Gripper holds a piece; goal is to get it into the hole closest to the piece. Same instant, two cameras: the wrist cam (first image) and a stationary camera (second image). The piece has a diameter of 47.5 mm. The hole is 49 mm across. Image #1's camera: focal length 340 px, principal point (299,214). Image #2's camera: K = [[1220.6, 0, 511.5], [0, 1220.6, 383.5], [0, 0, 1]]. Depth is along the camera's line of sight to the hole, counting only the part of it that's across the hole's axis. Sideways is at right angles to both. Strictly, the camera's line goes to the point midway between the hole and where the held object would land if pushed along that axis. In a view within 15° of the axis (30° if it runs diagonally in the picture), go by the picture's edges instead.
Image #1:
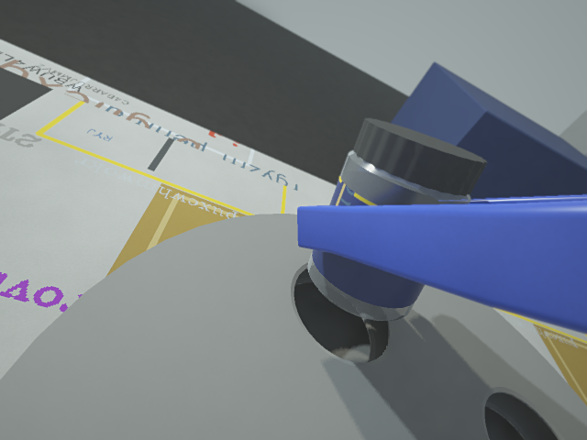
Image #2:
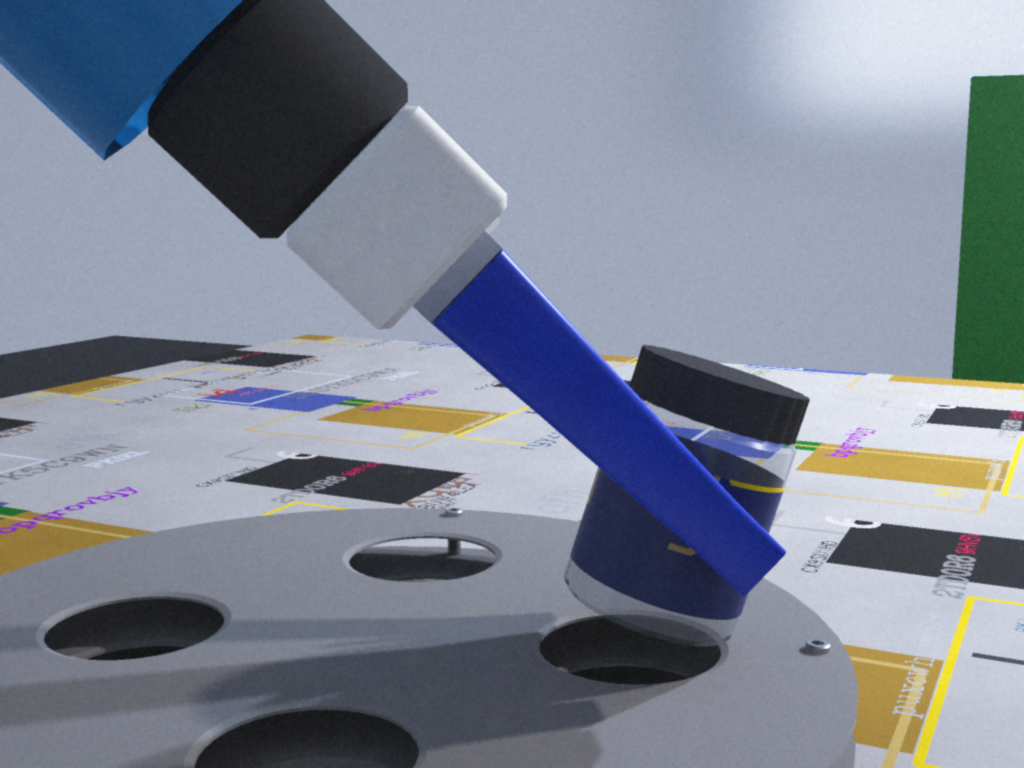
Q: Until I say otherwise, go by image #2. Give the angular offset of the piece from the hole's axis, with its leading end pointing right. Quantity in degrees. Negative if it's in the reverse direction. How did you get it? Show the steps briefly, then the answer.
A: Leading end at (646,609)
50 mm back along its center line: (705,432)
If it were straight, that would be at (649,425)
The difference has a component of 55.7 px right
At about 3.88 px/mm, that's 55.7 / 3.88 = 14.4 mm
Its back end leans asin(14.4 / 50) = 17° that way, so its leading end points left
Final answer: -17

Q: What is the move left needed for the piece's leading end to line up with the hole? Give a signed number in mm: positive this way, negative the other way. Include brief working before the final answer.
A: Leading end at (646,609), hole at (629,644)
Gap along the axis ≈ 10.9 mm
Pushed straight in, it lands at (645,648)
Its miss has a component of 16.2 px right
Scale that way ≈ 3.74 px/mm
Offset = 16.2 / 3.74 = 4.3 mm
Final answer: +4.3

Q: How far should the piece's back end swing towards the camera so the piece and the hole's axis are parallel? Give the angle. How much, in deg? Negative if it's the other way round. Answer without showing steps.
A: +4

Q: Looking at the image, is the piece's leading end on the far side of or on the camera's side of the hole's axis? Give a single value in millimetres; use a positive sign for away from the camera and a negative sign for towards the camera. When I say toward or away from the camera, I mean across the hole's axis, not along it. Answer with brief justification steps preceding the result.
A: Image #2: leading end at (646,609), hole at (629,644)
Image #1: leading end at (357,285), hole at (344,307)
Let g be the gap along the axis, d the offset away from image #2's camera, and s the offset to the right in image #2
s ≈ 4.3 mm
In image #2 it looks 9.2 mm out along the axis: 0.93 g + 0.37 d = 9.2
In image #1 it looks 11.0 mm out along the axis: 0.74 g - 0.56 d + 0.36 s = 11.0
Solving: g = 10.9 mm, d = -2.5 mm
Final answer: -2.5
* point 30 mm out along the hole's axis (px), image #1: (383,266)
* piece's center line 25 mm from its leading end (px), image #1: (379,236)
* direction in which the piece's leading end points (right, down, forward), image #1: [-0.29, 0.87, 0.39]
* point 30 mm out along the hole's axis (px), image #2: (631,537)
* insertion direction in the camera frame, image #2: [0.00, 0.98, 0.17]
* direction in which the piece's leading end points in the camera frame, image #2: [-0.29, 0.95, 0.14]
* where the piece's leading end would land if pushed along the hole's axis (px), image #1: (344,298)
